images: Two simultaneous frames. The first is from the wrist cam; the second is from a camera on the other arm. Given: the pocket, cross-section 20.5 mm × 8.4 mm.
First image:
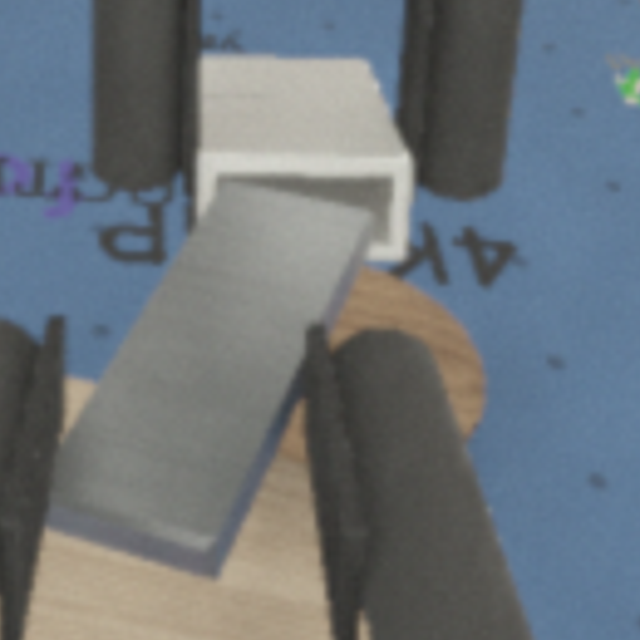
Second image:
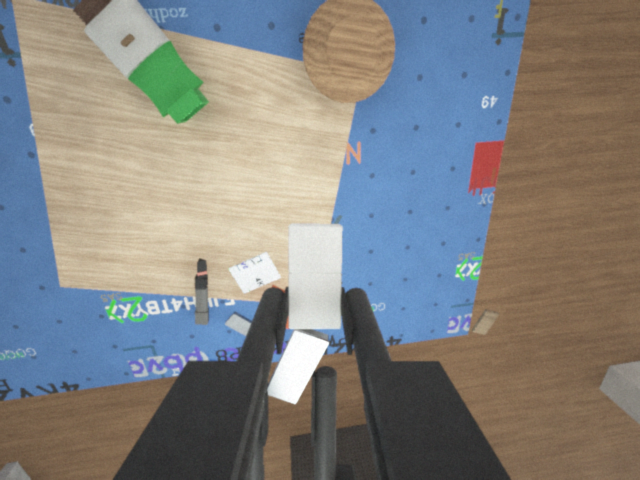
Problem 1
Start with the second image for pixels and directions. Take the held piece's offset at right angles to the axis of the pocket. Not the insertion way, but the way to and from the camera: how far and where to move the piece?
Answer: 1.1 mm farther from the camera
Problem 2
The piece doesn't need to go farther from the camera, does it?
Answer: Yes, it does.
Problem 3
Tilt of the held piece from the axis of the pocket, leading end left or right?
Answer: right
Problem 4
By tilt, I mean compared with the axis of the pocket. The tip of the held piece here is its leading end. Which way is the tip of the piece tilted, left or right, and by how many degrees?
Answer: Right, 21 degrees
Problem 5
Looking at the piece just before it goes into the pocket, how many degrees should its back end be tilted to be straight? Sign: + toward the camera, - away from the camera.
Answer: +21°
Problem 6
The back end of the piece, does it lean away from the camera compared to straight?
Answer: Yes
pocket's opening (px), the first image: (303, 208)
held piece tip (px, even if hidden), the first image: (298, 209)
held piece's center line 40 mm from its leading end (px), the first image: (160, 466)
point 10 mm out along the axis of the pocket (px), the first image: (309, 238)
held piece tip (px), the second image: (313, 331)
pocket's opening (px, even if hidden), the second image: (314, 323)
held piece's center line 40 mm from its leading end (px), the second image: (285, 385)
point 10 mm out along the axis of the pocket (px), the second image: (314, 343)
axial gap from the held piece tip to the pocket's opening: 3.6 mm
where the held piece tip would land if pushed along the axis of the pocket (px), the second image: (313, 324)
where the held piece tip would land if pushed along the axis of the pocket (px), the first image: (296, 198)
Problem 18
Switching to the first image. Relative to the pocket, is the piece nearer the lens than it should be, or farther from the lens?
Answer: Nearer
